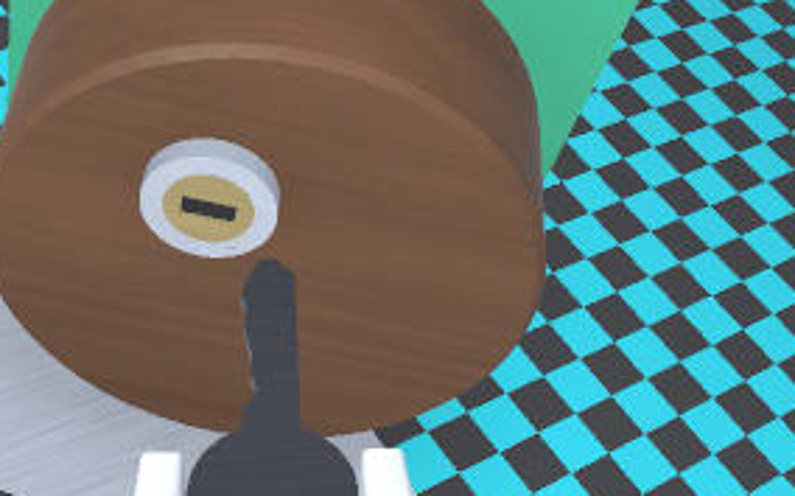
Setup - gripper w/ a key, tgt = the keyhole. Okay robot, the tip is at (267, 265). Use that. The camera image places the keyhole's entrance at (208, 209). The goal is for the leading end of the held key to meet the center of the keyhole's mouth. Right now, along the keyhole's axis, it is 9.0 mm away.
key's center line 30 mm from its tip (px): (271, 441)
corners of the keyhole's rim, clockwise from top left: (182, 195), (237, 207), (233, 222), (179, 210)
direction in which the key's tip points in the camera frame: [-0.02, -0.83, 0.56]
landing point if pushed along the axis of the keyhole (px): (273, 220)
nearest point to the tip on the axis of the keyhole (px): (200, 254)

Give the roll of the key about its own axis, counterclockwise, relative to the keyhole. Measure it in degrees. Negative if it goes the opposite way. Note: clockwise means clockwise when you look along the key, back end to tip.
12
